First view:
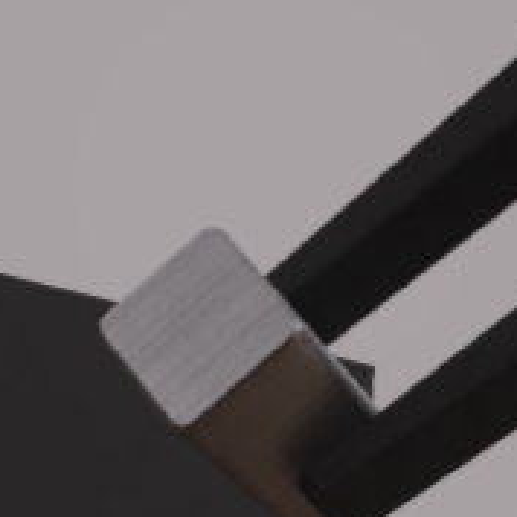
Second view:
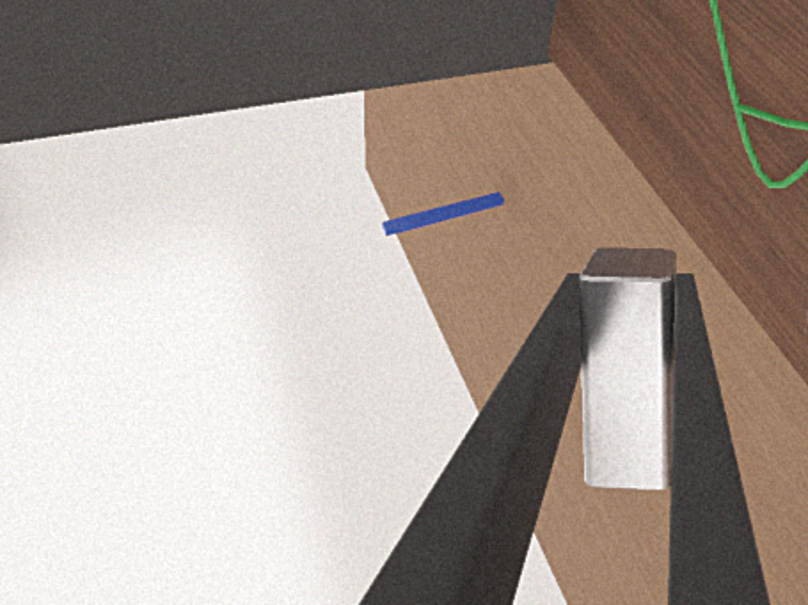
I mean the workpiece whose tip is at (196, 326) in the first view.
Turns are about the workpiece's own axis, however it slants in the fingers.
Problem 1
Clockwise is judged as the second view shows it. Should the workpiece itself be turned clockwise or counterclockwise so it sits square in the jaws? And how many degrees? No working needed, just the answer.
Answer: 4° counterclockwise
